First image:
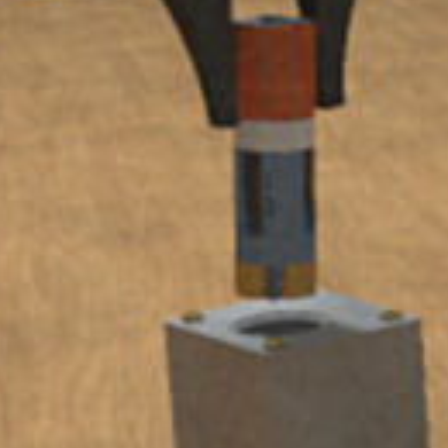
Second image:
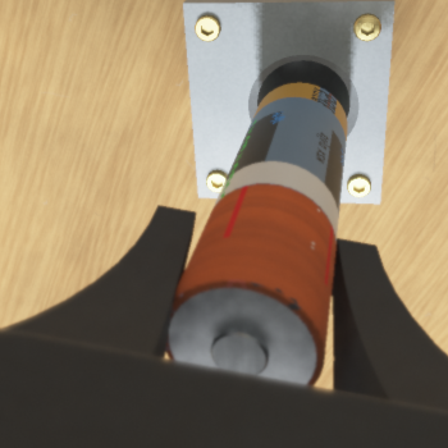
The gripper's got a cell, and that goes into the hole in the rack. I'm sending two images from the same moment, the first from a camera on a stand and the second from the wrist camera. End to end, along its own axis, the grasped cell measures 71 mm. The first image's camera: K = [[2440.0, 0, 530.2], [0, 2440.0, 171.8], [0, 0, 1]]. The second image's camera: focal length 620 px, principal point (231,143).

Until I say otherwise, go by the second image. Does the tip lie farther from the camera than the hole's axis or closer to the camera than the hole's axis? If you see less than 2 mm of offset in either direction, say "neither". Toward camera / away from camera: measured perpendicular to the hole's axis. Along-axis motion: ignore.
neither
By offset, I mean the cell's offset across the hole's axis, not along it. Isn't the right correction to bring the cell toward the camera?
Yes
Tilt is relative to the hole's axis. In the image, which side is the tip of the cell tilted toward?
Right
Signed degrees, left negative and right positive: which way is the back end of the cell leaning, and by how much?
-4°
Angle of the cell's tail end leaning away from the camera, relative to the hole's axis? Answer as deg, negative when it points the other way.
-1
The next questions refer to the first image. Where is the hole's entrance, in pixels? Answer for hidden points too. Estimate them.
(279,322)
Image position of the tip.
(275,292)
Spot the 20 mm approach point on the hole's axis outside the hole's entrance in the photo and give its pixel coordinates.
(274,246)
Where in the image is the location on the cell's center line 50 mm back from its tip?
(273,99)
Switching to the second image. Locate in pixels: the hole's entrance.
(302,107)
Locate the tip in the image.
(300,126)
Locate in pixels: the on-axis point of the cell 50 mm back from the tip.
(265,256)
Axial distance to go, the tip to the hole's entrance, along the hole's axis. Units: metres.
0.0077 m
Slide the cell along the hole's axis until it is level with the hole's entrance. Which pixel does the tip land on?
(301,112)
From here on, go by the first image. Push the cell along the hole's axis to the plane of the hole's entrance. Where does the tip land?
(278,321)
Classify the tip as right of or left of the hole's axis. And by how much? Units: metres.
left, 0.0005 m
